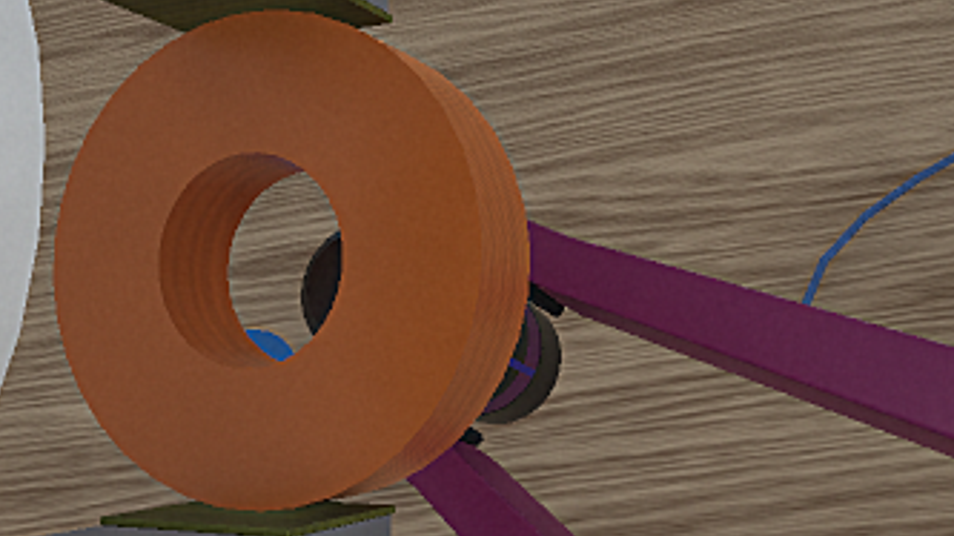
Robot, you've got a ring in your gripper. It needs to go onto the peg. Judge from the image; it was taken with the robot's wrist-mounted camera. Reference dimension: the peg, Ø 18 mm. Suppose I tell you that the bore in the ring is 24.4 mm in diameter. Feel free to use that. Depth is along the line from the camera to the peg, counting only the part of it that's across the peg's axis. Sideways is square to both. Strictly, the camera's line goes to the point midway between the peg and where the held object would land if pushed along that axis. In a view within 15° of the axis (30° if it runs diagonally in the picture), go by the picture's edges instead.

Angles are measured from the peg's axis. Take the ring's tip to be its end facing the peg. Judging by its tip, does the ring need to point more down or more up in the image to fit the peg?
down
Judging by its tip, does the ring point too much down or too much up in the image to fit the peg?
up
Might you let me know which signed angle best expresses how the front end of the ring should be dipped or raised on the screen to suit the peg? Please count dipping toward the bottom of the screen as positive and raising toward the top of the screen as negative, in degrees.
+9°
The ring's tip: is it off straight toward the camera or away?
Away, by 5°.
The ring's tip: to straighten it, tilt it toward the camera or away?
Toward, by 5°.
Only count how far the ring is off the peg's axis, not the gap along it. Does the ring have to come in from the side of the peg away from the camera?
Yes
